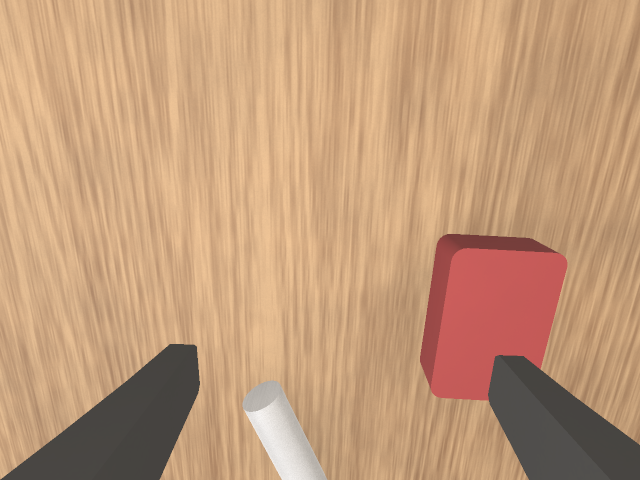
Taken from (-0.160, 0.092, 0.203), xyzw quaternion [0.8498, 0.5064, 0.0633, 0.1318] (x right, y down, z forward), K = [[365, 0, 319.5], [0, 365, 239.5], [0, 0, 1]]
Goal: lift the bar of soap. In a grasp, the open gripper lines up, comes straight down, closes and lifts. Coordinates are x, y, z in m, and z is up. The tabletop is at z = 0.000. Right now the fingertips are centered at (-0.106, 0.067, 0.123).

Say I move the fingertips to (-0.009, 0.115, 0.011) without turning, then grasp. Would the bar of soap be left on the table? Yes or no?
No

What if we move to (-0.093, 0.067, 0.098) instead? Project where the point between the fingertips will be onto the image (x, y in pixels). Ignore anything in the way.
(358, 352)

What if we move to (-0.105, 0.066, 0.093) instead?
(338, 317)

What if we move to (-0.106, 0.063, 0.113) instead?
(328, 355)

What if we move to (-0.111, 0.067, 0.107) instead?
(331, 324)

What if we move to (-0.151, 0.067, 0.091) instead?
(272, 194)

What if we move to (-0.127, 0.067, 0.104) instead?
(308, 275)
